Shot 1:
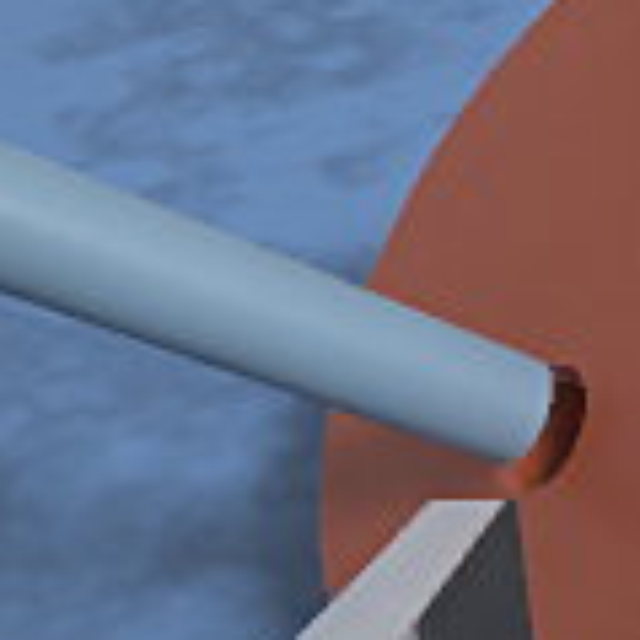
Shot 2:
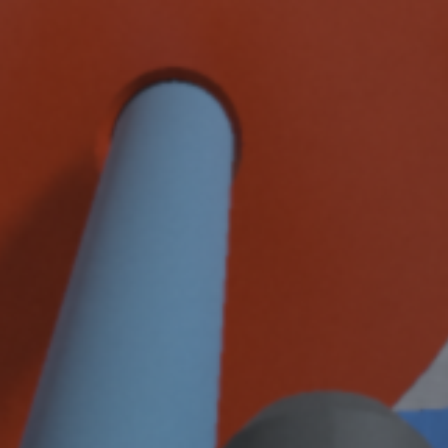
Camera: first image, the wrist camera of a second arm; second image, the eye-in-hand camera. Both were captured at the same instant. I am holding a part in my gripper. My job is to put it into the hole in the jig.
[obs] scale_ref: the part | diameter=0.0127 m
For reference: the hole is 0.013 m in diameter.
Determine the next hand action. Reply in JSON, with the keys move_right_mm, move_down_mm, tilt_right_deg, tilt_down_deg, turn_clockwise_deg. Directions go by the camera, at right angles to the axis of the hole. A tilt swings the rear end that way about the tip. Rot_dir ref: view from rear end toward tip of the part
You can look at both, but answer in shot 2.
{"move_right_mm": -0.3, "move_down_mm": 0.9, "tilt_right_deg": 4, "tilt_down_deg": -4, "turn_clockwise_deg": 0}
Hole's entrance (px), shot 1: (539, 428)
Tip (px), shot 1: (519, 413)
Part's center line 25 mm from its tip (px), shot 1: (304, 332)
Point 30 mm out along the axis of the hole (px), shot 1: (299, 326)
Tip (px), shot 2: (172, 146)
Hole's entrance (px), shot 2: (169, 146)
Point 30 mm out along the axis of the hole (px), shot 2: (171, 245)
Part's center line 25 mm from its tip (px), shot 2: (153, 251)
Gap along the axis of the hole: 3.6 mm
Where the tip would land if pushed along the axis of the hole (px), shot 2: (172, 137)
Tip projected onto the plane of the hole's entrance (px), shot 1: (545, 424)
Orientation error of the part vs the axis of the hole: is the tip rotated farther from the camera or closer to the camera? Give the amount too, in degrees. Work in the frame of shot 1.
5 degrees closer
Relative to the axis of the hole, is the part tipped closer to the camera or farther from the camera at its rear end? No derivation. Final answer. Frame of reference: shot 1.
Farther
